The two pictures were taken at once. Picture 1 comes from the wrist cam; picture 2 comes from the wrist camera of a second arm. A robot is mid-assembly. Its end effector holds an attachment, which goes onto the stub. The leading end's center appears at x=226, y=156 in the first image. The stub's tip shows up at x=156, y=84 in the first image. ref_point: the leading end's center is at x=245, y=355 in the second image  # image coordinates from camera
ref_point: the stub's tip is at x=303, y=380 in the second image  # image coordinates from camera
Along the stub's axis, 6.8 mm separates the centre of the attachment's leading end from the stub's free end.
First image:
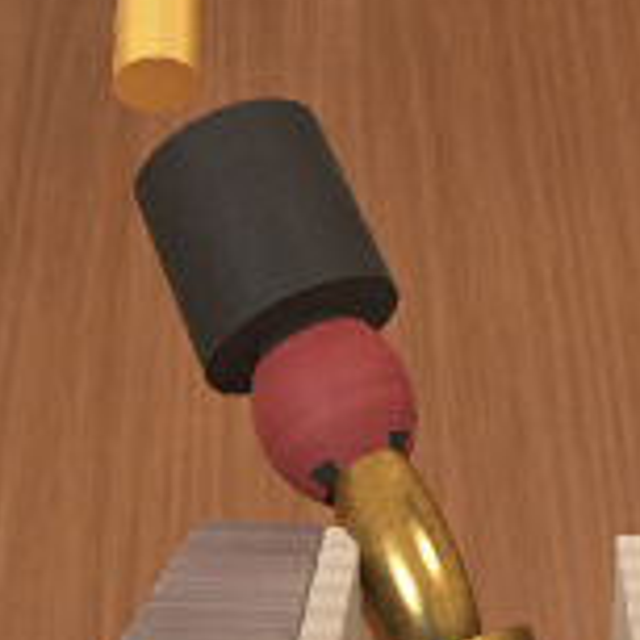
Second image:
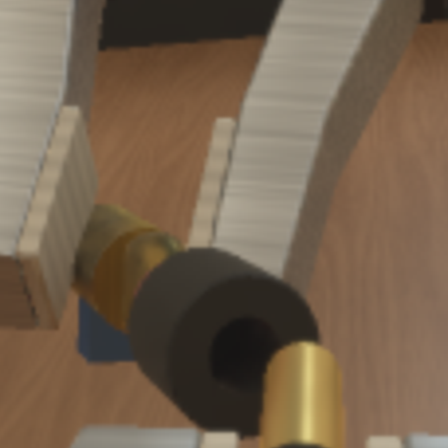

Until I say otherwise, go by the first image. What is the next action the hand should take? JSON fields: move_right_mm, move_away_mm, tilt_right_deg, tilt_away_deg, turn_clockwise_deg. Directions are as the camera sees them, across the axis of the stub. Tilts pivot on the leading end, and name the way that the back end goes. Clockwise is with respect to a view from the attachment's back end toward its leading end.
{"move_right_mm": -5.1, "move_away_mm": -0.2, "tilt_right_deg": -20, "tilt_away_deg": -7, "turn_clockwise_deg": 0}

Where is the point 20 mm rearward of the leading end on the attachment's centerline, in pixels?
x=331, y=401

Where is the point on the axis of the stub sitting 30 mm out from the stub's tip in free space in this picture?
x=147, y=453

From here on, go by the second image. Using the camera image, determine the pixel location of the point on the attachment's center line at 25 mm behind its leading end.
x=174, y=304

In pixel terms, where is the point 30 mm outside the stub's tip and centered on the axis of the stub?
x=306, y=266

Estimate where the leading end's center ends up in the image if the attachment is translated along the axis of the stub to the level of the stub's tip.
x=242, y=385

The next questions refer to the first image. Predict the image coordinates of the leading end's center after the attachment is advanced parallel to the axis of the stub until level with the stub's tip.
x=225, y=84

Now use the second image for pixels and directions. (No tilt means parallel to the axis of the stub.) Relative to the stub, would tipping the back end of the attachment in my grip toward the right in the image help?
Yes

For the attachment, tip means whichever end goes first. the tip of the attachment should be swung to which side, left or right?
left
